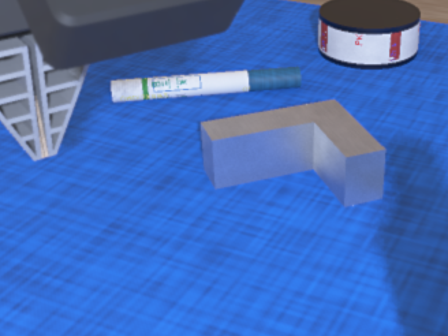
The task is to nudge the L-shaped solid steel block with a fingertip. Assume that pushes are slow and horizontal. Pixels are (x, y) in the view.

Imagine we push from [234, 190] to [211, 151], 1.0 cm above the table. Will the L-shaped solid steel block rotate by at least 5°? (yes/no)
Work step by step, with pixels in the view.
In the view, it goes mostly up.
The center of mass is at [300, 148]. Projected to the push's height, it's at [300, 158].
The push's line passes left of the center of mass.
Pushing up, left of the center of mass, turns it clockwise.
Answer: yes
